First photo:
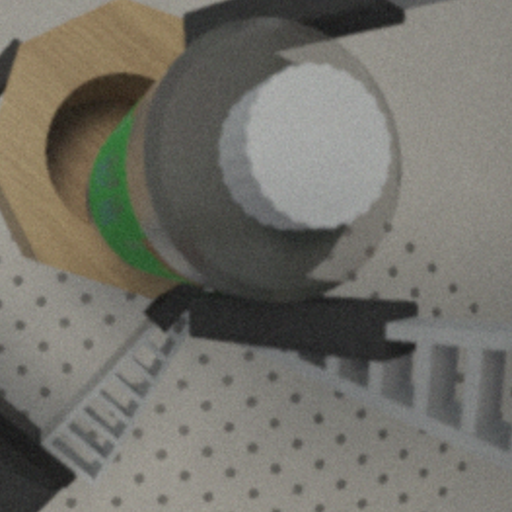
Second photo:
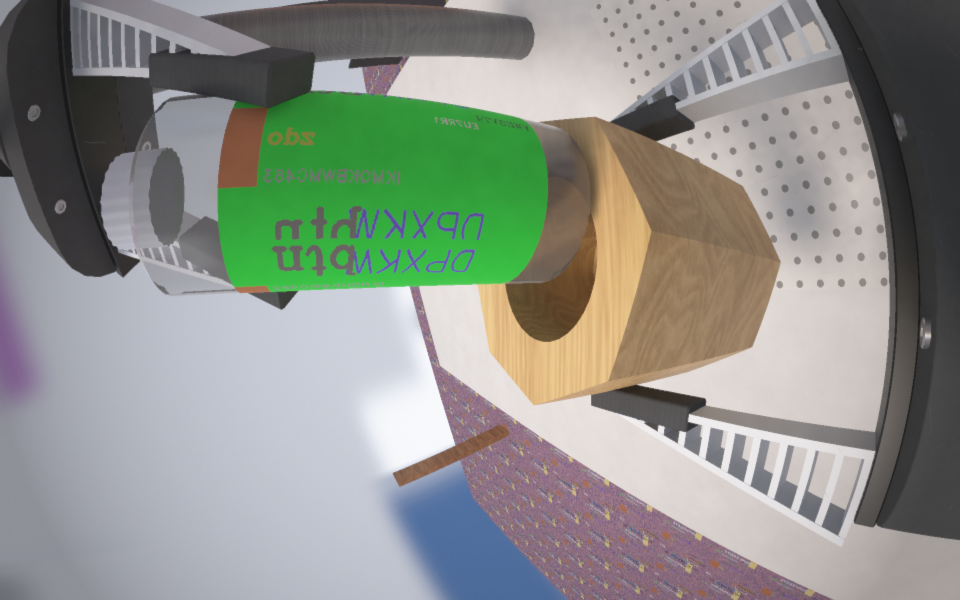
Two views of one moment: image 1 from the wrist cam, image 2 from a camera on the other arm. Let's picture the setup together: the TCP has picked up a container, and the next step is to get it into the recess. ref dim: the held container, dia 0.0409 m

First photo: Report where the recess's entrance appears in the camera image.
(126, 153)

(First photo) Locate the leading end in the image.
(161, 195)

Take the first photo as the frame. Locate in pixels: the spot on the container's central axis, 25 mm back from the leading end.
(183, 188)

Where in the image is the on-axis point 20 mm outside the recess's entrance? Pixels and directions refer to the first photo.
(144, 142)

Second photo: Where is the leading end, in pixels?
(542, 204)

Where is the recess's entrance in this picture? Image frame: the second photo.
(541, 258)

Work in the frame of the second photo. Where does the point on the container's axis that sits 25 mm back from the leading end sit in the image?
(451, 195)

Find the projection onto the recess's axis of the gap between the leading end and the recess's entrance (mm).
1

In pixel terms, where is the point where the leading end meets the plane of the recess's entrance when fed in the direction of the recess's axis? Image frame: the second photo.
(545, 204)

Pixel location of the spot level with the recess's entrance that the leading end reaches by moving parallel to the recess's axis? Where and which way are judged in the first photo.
(160, 195)

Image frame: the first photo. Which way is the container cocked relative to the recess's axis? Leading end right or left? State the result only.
Right

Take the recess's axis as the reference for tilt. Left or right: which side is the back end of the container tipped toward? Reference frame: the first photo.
Left

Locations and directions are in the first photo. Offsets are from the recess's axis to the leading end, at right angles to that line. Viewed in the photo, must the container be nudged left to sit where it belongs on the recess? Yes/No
Yes

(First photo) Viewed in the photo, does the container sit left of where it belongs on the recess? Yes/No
No

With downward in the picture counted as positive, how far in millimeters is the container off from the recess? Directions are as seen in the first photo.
+11 mm

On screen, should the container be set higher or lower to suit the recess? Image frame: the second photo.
lower

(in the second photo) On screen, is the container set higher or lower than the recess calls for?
higher
